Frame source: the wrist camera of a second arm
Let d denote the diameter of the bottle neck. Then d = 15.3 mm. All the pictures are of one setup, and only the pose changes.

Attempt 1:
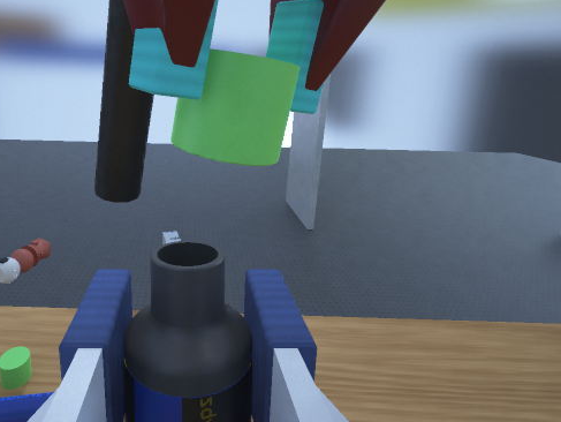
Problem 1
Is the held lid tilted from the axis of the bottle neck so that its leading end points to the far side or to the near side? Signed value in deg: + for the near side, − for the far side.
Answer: -8

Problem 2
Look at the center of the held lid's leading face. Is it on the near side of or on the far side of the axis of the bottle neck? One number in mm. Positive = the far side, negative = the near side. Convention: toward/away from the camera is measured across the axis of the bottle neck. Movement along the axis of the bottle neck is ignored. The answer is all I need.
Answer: 1.0

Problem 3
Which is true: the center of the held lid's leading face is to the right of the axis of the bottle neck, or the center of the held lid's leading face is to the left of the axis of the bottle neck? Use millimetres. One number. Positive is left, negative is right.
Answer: -7.3

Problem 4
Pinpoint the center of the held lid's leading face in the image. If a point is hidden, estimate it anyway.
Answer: x=223, y=149

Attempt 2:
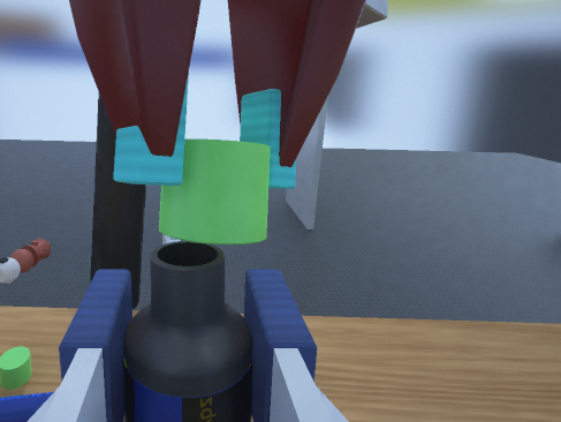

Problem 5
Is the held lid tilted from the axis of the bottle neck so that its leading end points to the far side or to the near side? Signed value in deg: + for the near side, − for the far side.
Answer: 9

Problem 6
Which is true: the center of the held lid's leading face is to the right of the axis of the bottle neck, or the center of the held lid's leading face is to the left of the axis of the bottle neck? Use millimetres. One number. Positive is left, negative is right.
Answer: -5.0

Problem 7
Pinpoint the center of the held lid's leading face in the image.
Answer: x=211, y=233

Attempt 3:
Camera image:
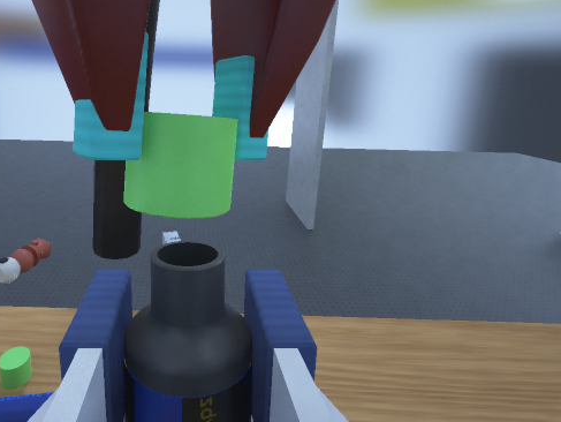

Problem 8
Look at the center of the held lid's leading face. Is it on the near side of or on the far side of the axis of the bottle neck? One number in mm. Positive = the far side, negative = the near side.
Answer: 1.0

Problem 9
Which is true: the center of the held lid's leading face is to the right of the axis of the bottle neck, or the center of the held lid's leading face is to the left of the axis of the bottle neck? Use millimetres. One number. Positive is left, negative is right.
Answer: 2.1

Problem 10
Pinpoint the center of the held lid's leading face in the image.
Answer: x=177, y=203

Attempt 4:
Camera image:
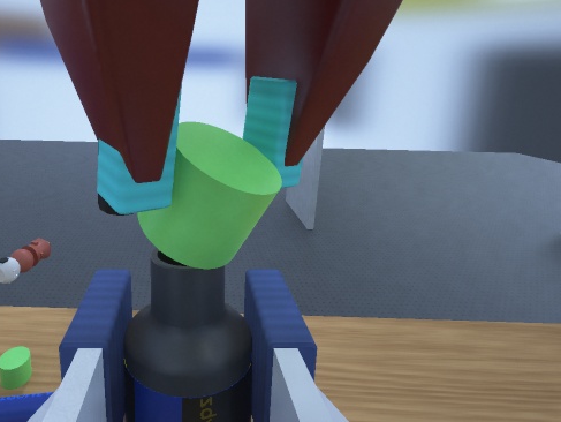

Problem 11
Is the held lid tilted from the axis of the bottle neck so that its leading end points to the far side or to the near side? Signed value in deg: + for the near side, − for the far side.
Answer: -24

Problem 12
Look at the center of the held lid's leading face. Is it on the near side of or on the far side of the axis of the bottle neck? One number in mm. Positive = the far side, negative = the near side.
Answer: -0.2

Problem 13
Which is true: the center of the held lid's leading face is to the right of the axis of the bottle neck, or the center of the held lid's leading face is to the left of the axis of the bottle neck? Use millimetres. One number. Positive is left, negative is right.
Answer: -0.1

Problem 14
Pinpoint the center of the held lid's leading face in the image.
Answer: x=187, y=225

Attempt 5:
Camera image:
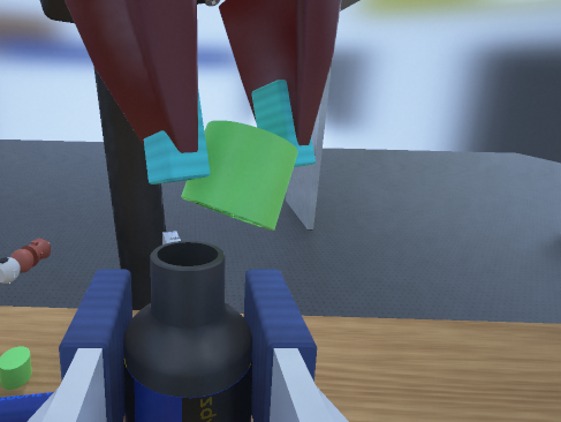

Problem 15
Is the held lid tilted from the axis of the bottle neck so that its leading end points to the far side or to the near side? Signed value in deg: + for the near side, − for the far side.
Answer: 16

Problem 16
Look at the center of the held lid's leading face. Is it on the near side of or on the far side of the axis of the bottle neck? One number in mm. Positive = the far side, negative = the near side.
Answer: 7.2

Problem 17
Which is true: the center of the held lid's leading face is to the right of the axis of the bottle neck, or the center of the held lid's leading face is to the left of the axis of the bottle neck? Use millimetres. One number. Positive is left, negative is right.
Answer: -8.2

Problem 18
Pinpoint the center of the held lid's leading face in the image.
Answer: x=226, y=214
